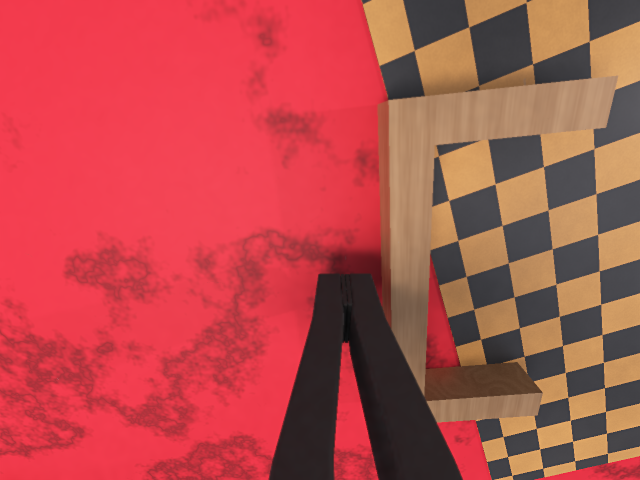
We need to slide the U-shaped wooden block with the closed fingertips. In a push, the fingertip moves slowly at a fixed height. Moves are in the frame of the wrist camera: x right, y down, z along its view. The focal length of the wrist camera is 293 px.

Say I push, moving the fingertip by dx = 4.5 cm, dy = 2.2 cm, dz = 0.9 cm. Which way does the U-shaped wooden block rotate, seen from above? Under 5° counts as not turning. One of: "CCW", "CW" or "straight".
CCW

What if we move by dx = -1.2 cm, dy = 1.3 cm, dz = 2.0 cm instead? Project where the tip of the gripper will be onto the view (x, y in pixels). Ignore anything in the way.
[315, 313]
